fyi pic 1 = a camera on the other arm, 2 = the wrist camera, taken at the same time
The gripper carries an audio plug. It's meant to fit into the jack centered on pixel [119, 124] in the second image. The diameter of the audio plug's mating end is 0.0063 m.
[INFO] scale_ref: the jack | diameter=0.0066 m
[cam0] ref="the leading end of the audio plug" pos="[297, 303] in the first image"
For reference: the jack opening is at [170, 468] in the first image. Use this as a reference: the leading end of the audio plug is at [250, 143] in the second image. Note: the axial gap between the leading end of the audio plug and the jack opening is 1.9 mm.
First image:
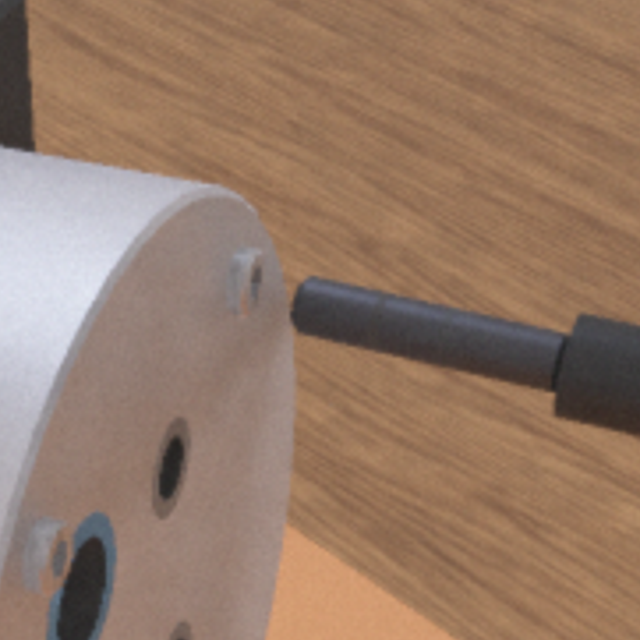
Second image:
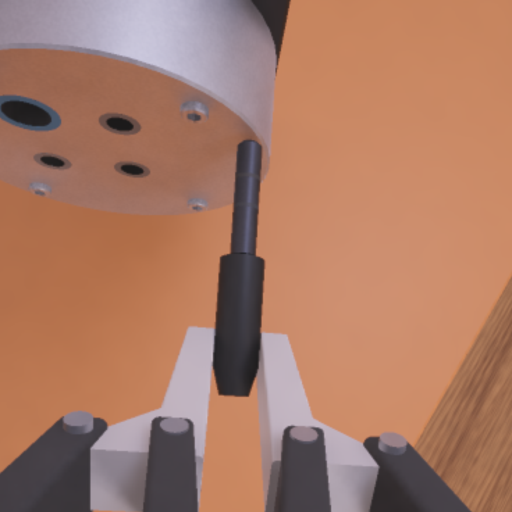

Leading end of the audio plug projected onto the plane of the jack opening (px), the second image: [250, 136]
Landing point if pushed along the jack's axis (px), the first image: [280, 299]
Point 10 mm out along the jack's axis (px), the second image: [115, 161]

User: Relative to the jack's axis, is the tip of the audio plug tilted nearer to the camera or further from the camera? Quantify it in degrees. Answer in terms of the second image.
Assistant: 3° nearer
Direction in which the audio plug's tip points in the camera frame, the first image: [-0.94, -0.27, 0.23]
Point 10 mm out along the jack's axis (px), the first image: [266, 488]
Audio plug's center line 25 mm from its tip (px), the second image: [243, 239]

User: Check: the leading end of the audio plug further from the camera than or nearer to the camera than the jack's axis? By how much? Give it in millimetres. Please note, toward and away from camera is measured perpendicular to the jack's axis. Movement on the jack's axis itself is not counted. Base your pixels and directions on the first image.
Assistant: 26 mm further

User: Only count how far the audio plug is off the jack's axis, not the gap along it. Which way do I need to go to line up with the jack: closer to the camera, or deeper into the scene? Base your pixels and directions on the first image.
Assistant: Closer to the camera.

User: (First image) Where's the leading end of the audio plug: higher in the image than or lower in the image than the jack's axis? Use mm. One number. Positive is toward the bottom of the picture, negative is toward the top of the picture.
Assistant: -19
